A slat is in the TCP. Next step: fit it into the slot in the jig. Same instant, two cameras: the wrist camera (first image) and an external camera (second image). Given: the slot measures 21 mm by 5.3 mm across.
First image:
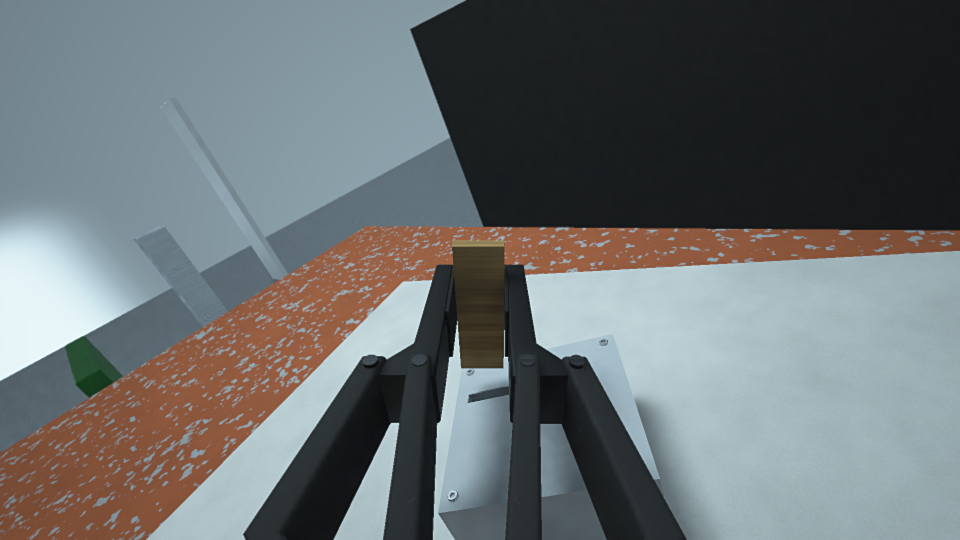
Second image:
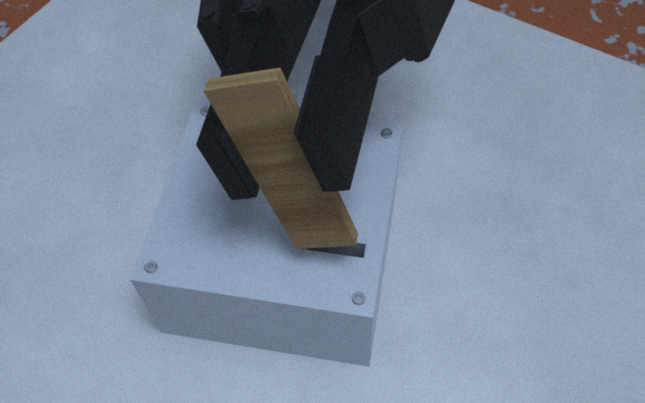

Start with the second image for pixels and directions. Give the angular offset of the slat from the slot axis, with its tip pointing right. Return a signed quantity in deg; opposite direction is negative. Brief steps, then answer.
Tip at [327, 241]
50 mm back along its center line: [268, 130]
If it were straight, that would be at [322, 145]
The difference has a component of 54.3 px left
At about 3.81 px/mm, that's 54.3 / 3.81 = 14.3 mm
Its top leans asin(14.3 / 50) = 17° that way, so its tip points right
So: 17
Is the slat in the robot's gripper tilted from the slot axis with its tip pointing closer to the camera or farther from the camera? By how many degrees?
closer, 10°
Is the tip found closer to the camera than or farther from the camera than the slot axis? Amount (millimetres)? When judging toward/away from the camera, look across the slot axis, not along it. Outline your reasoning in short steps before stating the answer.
The second image: tip at [327, 241], slot at [333, 245]
The first image: tip at [482, 364], slot at [488, 394]
Let g be the gap along the axis, d the offset away from the second image's camera, and s the offset to the right in the second image
s ≈ -2.1 mm
In the second image it looks 1.4 mm out along the axis: 0.49 g + 0.87 d + 0.01 s = 1.4
In the first image it looks 13.5 mm out along the axis: 0.75 g - 0.65 d + 0.1 s = 13.5
Solving: g = 13.2 mm, d = -5.8 mm
So: closer, 5.8 mm
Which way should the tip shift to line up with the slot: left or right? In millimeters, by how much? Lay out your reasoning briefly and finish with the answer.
Tip at [327, 241], slot at [333, 245]
Gap along the axis ≈ 13.2 mm
Pushed straight in, it lands at [328, 261]
Its miss has a component of 6.4 px left
Scale that way ≈ 2.98 px/mm
Offset = 6.4 / 2.98 = 2.1 mm
So: right, 2.1 mm
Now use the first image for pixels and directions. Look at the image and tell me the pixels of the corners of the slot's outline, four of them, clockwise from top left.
[469, 394], [509, 385], [509, 393], [467, 402]
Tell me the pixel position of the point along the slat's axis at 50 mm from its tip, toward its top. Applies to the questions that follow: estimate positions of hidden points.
[479, 280]
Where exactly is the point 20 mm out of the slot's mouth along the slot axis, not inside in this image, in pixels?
[474, 363]
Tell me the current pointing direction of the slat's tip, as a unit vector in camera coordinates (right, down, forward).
[0.01, 0.83, 0.56]
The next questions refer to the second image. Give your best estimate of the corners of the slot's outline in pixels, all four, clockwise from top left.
[304, 234], [365, 243], [363, 257], [301, 248]
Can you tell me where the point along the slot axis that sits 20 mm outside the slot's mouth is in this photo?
[332, 214]
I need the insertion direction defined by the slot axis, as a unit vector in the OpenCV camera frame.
[0.03, 0.54, 0.84]
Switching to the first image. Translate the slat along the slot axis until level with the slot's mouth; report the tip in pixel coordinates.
[491, 384]
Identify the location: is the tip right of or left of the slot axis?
right
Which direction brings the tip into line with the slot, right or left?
left
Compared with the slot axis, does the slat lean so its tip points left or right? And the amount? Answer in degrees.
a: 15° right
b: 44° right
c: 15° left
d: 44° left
c
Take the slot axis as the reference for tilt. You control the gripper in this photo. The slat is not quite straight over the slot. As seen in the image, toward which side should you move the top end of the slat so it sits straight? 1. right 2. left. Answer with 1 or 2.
2
